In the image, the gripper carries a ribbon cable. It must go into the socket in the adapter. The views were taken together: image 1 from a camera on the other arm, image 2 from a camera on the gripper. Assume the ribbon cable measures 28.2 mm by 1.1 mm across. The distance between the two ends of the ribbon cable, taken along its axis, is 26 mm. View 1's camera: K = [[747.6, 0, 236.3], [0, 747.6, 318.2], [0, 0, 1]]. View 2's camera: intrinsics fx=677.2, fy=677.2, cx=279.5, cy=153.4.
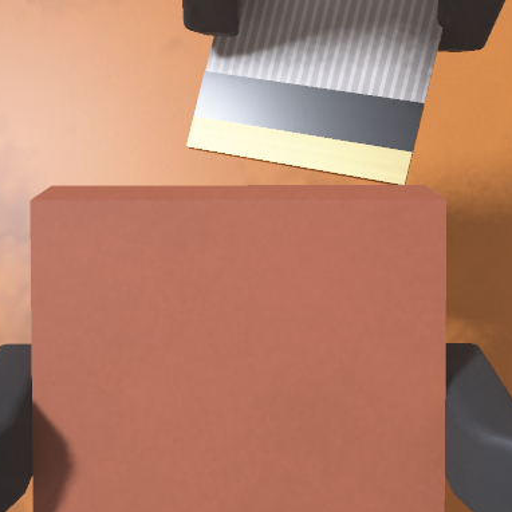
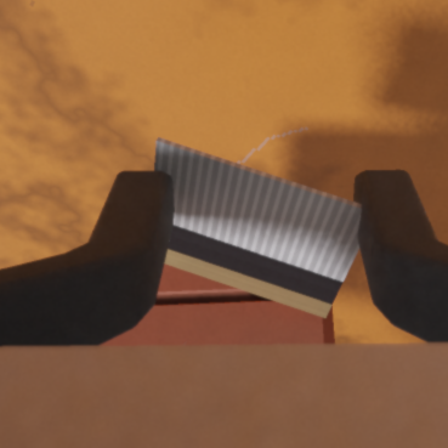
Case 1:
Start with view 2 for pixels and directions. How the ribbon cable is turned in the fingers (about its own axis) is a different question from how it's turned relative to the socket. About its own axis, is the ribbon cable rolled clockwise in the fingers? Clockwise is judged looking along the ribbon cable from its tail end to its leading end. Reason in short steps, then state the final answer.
Across its leading end, its midline runs from [148, 254] to [325, 314]
Square in the fingers, that would run from [142, 276] to [327, 292]
So it's rolled about 16° clockwise
Answer: Yes
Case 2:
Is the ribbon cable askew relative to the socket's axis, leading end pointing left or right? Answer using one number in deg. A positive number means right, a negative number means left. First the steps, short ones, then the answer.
Leading end at [236, 284]
20 mm back along its center line: [258, 203]
If it were straight, that would be at [220, 206]
The difference has a component of 37.5 px right
At about 7.86 px/mm, that's 37.5 / 7.86 = 4.8 mm
Its tail end leans asin(4.8 / 20) = 14° that way, so its leading end points left
Answer: -14
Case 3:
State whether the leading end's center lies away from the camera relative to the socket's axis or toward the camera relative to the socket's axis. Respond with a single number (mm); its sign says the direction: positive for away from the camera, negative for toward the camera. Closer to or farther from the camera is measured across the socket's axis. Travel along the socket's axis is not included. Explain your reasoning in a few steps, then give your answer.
View 2: leading end at [236, 284], socket at [210, 296]
View 1: leading end at [291, 165], socket at [254, 205]
Let g be the gap along the axis, d the offset away from view 2's camera, and s the offset to the right in view 2
s ≈ 4.3 mm
In view 2 it looks 0.6 mm out along the axis: 0.49 g + 0.87 d - 0.03 s = 0.6
In view 1 it looks 4.8 mm out along the axis: 0.99 g - 0.12 d - 0.03 s = 4.8
Solving: g = 4.8 mm, d = -1.8 mm
Answer: -1.8
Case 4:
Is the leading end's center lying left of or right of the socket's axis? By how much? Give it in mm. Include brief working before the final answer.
Leading end at [236, 284], socket at [210, 296]
Gap along the axis ≈ 4.8 mm
Pushed straight in, it lands at [239, 300]
Its miss has a component of 27.6 px right
Scale that way ≈ 6.49 px/mm
Offset = 27.6 / 6.49 = 4.3 mm
Answer: Right, 4.3 mm
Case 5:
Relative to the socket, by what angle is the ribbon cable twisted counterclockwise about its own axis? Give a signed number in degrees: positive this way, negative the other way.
-16
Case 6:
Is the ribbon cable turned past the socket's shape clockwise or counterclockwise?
clockwise
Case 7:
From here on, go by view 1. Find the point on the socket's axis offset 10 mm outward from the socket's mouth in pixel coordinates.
[254, 125]
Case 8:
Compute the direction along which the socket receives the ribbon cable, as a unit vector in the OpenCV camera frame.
[0.00, 1.00, 0.03]
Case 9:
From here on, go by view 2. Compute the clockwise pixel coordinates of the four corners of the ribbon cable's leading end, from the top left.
[150, 252], [326, 311], [324, 318], [147, 257]
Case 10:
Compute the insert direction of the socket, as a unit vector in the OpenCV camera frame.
[0.05, 0.64, 0.76]
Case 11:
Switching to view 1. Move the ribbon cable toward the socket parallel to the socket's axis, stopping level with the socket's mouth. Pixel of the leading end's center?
[291, 204]
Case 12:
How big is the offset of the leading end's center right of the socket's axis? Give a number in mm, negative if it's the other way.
+4.6
